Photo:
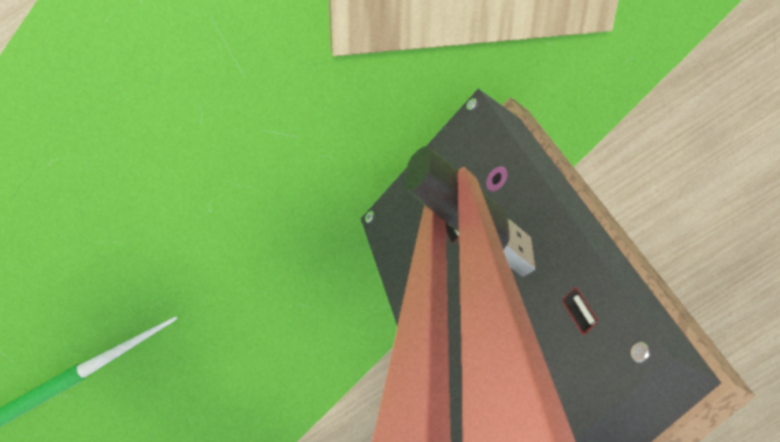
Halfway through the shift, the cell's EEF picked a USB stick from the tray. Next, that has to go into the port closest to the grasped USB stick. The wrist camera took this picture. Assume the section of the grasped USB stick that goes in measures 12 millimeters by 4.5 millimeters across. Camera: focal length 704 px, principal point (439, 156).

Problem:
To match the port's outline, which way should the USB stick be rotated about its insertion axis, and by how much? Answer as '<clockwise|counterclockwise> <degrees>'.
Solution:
counterclockwise 14

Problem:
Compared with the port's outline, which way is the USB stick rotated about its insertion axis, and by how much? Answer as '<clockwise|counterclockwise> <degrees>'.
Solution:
clockwise 14

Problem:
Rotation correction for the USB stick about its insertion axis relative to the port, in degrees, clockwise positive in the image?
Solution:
-14

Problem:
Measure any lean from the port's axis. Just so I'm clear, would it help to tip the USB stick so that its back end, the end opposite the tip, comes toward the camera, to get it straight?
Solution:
Yes

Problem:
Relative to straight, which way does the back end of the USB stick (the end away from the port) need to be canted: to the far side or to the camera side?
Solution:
Camera side

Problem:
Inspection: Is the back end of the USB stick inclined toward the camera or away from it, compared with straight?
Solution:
The back end is inclined 8° away from the camera.

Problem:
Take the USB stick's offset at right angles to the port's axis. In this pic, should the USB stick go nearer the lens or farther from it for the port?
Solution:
Nearer

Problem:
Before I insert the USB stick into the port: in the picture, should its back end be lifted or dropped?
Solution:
Dropped

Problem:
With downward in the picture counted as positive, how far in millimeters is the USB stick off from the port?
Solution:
-6 mm
